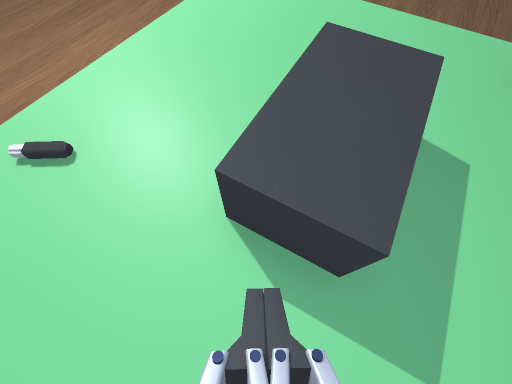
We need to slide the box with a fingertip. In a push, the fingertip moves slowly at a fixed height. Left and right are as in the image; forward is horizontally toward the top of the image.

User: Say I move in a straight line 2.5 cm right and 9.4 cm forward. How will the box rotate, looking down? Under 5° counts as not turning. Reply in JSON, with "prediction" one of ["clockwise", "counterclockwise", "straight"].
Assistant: {"prediction": "clockwise"}
